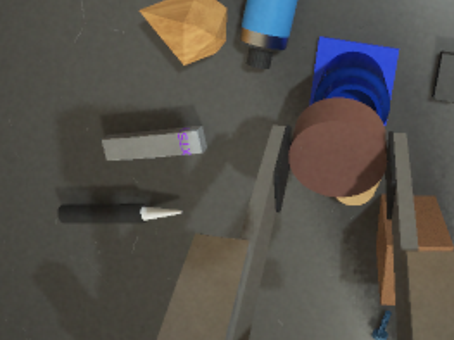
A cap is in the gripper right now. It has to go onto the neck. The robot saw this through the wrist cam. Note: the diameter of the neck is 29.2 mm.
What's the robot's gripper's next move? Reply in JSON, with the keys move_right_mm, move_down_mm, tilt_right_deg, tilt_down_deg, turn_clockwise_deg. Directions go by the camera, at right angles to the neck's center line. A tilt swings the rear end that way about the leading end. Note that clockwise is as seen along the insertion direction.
{"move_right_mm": 3.6, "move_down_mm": 2.8, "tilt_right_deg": 1, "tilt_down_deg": -18, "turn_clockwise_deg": 0}
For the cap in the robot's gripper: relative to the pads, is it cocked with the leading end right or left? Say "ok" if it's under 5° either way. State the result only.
ok
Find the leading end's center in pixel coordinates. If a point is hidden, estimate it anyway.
[340, 136]
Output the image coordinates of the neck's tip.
[351, 114]
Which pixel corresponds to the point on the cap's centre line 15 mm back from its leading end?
[337, 160]
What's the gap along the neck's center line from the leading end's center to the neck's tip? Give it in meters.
Can't tell exactly at this size: probably 0.0270 to 0.0500 m. A closer look would settle it.
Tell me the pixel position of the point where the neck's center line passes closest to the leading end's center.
[349, 143]
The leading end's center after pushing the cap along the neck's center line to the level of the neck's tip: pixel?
[343, 108]
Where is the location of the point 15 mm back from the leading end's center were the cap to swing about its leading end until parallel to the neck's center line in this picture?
[338, 149]
